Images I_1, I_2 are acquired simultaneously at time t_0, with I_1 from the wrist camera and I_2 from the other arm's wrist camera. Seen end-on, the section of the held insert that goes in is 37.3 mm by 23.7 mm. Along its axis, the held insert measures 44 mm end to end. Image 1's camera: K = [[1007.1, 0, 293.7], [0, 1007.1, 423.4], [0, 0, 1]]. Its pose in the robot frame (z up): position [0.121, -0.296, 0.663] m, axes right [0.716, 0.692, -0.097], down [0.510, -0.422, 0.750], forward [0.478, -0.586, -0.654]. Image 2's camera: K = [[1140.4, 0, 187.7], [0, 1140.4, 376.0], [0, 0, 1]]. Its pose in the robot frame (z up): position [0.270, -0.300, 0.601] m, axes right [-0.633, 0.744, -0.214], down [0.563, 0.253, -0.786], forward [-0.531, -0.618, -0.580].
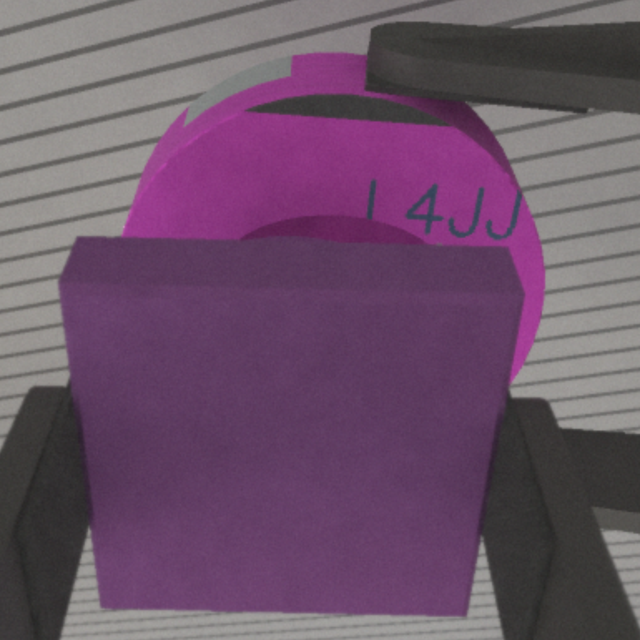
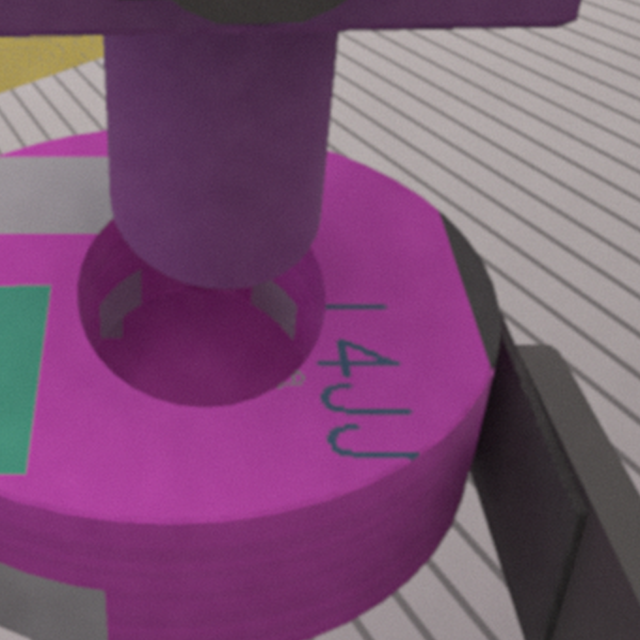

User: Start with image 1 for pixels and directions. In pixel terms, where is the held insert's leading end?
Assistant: (291, 303)

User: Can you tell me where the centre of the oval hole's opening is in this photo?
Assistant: (334, 291)

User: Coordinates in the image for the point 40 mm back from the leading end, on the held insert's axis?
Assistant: (287, 457)

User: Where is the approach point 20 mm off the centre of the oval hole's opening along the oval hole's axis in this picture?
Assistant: (337, 356)

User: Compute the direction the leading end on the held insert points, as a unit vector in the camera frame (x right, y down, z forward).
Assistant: [0.01, -0.59, 0.80]

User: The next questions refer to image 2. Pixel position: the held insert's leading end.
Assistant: (214, 191)

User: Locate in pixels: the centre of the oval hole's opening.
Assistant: (201, 284)

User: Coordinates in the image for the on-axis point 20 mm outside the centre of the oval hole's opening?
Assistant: (204, 123)

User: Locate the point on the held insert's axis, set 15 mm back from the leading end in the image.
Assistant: (217, 67)

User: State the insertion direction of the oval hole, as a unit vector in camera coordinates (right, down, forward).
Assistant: [-0.01, 0.76, 0.65]

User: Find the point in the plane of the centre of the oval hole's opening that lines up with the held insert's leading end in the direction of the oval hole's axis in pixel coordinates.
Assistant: (213, 247)

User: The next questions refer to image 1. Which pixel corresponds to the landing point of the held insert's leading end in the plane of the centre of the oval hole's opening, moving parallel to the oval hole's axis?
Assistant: (291, 280)

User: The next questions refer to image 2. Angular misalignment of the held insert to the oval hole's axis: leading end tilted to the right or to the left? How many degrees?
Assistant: 0°

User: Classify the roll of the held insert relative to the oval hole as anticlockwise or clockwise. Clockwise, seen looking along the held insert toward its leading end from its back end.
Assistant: anticlockwise

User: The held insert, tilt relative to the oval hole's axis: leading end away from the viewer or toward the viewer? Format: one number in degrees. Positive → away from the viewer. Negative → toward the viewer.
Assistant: 0

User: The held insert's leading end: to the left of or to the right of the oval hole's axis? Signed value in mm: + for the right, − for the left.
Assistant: +1

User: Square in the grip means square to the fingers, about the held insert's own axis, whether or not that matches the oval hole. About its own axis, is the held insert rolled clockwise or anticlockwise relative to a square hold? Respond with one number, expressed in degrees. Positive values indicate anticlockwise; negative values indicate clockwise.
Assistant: 0

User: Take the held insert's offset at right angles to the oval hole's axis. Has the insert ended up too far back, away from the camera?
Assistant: Yes

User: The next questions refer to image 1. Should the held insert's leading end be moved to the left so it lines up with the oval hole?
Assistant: no

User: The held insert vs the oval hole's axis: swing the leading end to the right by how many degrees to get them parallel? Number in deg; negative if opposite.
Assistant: 0
